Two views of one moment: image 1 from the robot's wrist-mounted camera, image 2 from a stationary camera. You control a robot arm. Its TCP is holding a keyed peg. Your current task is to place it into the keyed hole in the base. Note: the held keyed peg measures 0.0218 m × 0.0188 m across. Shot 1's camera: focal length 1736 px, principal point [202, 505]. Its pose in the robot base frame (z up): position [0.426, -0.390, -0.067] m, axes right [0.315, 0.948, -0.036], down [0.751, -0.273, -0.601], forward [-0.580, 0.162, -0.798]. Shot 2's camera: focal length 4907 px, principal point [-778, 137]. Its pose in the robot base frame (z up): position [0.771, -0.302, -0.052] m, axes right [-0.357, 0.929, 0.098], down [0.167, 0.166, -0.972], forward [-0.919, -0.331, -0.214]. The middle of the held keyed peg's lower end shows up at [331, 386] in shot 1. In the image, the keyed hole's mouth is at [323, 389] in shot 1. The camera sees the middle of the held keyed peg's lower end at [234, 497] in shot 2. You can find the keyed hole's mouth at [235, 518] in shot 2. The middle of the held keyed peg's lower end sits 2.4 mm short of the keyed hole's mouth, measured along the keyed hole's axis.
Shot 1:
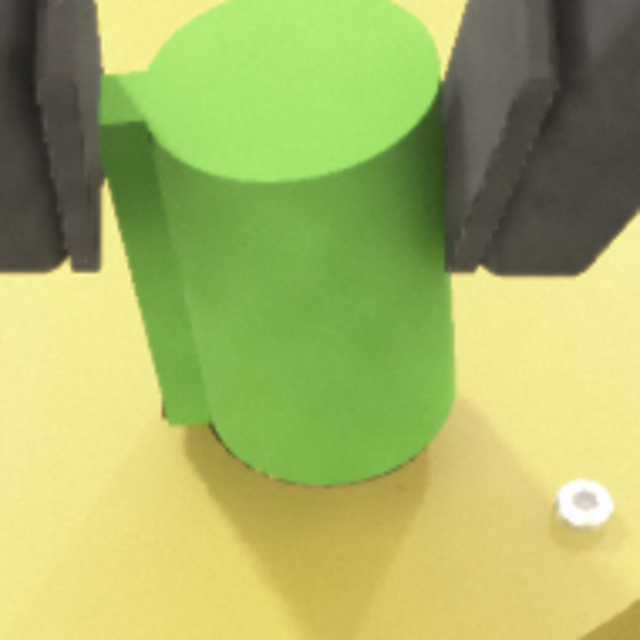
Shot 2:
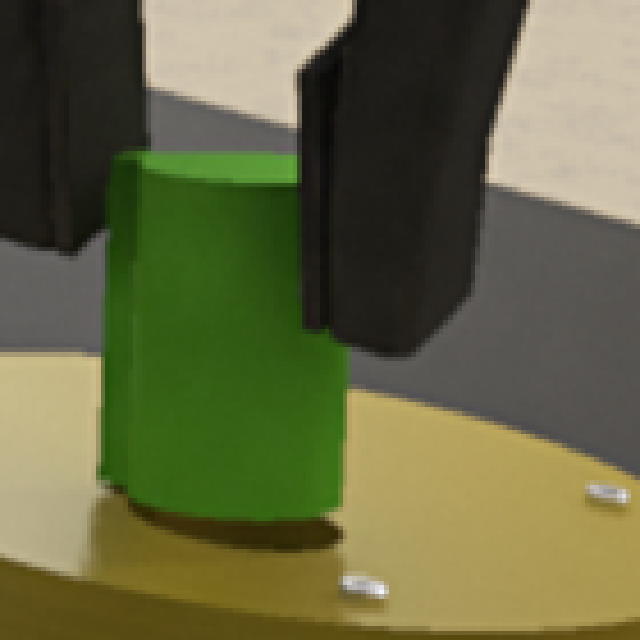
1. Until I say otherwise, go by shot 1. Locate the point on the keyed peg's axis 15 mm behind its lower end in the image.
[311, 244]

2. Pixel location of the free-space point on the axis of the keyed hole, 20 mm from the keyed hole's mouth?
[329, 198]

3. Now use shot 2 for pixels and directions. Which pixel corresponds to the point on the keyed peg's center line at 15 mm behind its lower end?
[241, 329]

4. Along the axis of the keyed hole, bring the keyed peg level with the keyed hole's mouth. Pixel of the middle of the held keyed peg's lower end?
[230, 523]

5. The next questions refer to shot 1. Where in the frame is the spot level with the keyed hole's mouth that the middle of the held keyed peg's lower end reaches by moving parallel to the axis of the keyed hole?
[330, 407]

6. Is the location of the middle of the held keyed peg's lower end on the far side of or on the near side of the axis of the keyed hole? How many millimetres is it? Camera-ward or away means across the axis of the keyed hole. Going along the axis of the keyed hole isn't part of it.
2 mm to the near side

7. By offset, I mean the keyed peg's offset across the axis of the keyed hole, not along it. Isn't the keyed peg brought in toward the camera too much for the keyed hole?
Yes

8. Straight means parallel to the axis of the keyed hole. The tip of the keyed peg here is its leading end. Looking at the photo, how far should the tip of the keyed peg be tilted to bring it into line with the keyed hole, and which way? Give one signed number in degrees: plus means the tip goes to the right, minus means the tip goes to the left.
-6°

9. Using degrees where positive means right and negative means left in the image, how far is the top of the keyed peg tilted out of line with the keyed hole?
-6°
